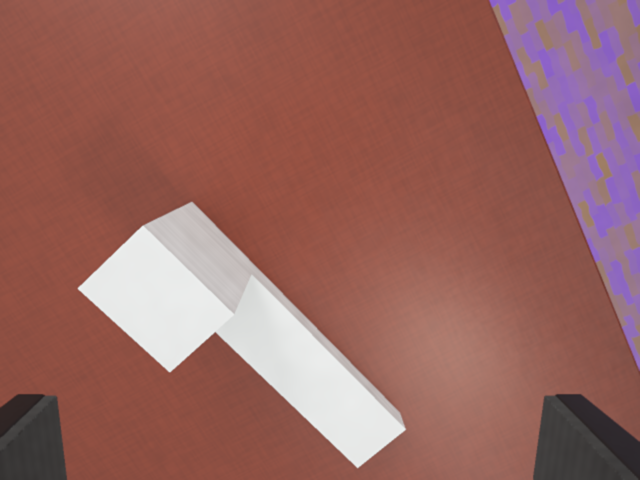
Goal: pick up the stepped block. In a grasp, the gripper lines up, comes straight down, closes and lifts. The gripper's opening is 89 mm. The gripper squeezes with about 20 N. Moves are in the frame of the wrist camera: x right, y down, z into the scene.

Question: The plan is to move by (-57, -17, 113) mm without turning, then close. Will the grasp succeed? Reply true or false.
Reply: true

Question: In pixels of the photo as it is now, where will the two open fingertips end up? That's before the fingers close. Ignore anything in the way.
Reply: (83, 285) and (284, 287)

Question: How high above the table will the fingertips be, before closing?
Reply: 39 mm
